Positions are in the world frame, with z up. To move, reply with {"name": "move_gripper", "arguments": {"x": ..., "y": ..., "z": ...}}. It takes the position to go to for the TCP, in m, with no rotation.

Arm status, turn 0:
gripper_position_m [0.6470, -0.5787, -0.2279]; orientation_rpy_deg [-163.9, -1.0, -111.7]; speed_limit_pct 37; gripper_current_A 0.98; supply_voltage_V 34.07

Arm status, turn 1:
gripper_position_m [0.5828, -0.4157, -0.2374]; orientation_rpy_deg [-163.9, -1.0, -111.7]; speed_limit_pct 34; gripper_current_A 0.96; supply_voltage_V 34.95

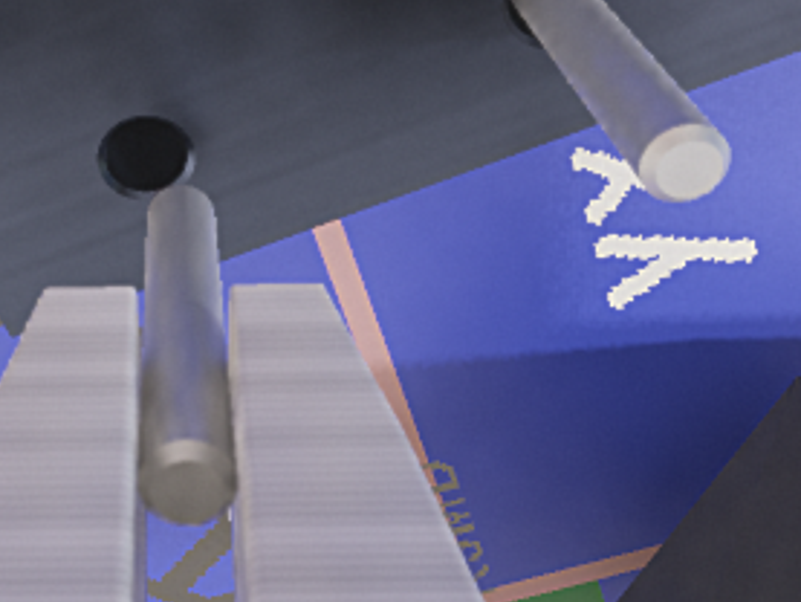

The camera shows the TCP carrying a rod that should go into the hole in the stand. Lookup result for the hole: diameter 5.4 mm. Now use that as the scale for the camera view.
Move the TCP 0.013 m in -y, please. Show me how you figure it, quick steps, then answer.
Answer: Now at [0.5828, -0.4157, -0.2374]
Move by [0.0000, -0.0130, 0.0000]
x: 0.5828 + 0.0000 = 0.5828
y: -0.4157 - 0.0130 = -0.4287
z: -0.2374 + 0.0000 = -0.2374
=> {"name": "move_gripper", "arguments": {"x": 0.5828, "y": -0.4287, "z": -0.2374}}
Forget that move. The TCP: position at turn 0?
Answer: [0.6470, -0.5787, -0.2279]
